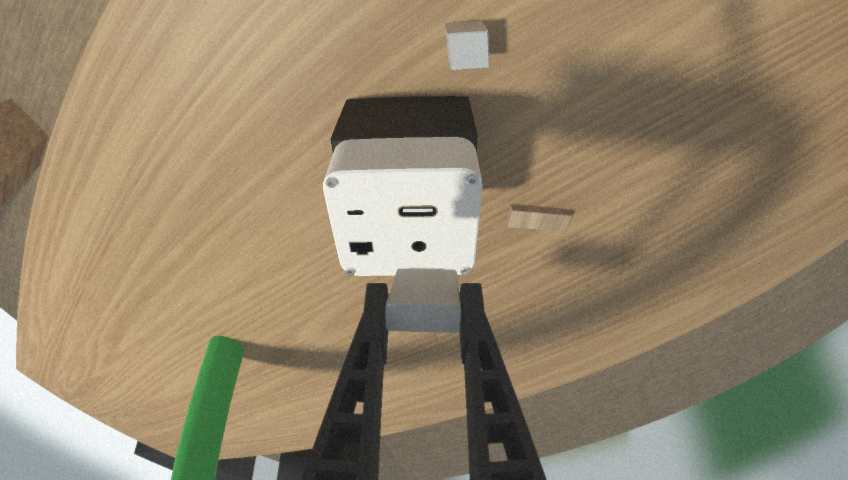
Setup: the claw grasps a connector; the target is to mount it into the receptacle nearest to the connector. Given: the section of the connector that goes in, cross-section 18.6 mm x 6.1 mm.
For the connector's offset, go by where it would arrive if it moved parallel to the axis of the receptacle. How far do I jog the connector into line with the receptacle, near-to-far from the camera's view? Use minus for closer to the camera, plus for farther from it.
-3 mm

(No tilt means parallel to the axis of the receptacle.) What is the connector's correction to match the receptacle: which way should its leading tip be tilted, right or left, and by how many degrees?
Left, 3 degrees

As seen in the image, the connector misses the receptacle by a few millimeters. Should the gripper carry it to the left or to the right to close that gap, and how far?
To the left, 5 mm

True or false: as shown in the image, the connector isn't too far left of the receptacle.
True

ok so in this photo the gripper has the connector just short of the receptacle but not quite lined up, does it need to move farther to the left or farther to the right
farther to the left

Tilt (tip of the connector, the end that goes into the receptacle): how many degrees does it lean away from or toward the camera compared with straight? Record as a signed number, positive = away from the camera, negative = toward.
29°

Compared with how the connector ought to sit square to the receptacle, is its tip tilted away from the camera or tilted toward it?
Away from the camera

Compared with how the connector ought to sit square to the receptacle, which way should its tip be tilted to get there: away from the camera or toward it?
Toward it
